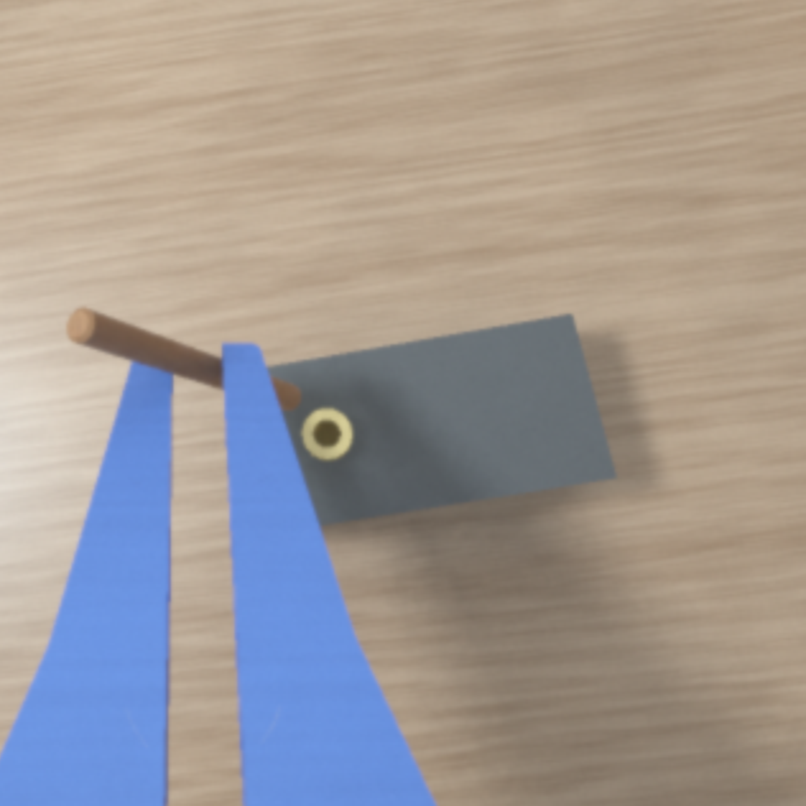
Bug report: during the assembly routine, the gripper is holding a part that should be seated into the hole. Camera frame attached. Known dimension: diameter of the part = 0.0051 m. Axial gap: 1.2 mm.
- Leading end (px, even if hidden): (290, 398)
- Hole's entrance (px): (327, 433)
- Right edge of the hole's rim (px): (341, 433)
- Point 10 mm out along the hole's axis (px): (326, 429)
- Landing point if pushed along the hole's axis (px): (291, 398)
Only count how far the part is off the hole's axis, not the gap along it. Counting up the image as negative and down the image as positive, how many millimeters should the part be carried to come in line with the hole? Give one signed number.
+7 mm
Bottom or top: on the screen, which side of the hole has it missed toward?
top
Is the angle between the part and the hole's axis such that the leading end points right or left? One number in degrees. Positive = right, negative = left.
25
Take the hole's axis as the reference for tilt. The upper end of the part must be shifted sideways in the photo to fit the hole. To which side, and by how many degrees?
Right, 25°
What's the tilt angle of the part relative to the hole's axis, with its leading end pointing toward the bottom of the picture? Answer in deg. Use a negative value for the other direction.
4
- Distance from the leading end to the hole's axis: 0.9 cm
